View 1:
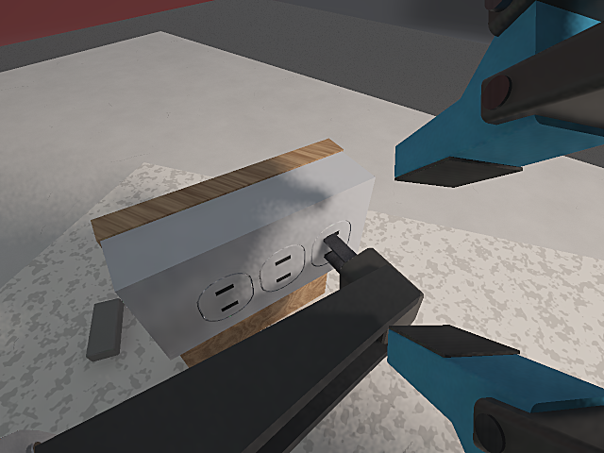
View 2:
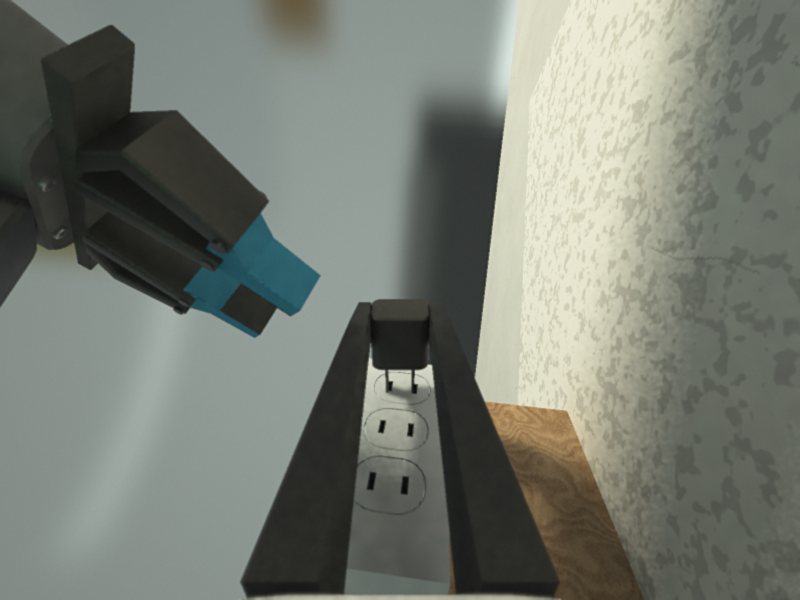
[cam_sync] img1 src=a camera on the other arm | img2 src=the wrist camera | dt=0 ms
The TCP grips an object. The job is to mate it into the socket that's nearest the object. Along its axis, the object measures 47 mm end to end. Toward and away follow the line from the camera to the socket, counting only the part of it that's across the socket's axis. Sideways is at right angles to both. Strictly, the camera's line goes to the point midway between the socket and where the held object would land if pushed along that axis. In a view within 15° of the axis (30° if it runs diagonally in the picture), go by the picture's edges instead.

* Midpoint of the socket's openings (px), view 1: (331, 244)
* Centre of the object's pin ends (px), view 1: (328, 245)
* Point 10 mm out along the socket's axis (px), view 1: (344, 258)
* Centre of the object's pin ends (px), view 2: (400, 388)
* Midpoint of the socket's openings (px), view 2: (402, 387)
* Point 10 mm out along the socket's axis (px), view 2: (403, 371)
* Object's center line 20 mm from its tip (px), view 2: (400, 356)
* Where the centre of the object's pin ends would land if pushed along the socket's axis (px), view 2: (399, 389)
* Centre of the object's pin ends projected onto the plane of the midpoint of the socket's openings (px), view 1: (328, 244)
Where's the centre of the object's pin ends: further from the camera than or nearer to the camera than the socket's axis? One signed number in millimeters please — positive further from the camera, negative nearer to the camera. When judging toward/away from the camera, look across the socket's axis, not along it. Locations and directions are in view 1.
-1.8
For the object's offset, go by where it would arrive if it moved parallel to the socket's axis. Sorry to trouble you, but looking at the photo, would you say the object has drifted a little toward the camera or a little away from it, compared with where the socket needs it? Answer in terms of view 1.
toward
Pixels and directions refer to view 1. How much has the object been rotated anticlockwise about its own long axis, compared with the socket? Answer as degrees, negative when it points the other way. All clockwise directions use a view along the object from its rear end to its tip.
6.1
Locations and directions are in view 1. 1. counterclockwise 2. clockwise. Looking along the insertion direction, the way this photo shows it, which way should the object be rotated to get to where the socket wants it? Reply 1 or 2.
2
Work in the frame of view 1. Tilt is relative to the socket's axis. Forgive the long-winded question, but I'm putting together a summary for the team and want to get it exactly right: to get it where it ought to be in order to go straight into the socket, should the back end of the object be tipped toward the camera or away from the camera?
Away
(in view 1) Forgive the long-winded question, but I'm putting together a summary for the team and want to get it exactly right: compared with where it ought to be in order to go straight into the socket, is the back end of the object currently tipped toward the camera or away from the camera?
Toward
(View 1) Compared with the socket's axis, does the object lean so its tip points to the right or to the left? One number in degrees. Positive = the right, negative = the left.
-1.4
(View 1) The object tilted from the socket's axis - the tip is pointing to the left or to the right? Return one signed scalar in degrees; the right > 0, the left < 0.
-1.4
